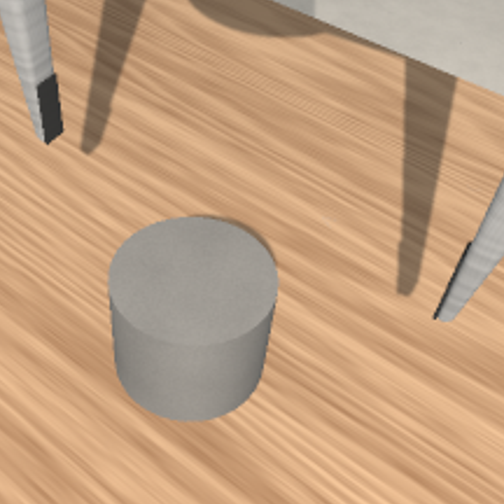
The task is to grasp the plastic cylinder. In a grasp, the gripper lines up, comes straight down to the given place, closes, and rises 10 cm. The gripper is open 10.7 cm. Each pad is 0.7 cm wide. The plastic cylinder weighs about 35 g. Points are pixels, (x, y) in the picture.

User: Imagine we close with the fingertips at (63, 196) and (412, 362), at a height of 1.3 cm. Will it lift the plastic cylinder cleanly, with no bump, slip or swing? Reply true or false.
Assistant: false
